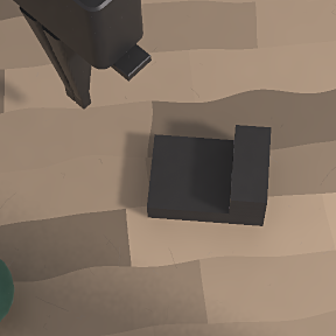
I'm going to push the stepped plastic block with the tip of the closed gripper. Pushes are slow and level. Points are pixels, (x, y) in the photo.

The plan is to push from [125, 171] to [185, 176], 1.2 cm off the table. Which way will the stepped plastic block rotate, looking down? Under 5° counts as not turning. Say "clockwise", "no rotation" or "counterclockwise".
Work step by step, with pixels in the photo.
In the photo, it goes mostly right.
The center of mass is at [219, 177].
The push's line passes through the center of mass.
Pushing right, through the center of mass, slides it with almost no turn.
Answer: no rotation
